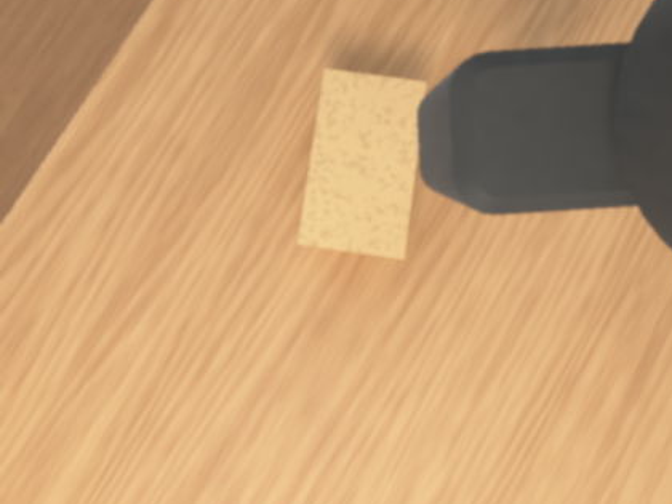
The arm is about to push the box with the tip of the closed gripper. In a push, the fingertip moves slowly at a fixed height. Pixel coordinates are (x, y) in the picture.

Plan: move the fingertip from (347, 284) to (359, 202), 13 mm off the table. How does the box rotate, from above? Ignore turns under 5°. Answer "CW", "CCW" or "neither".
neither
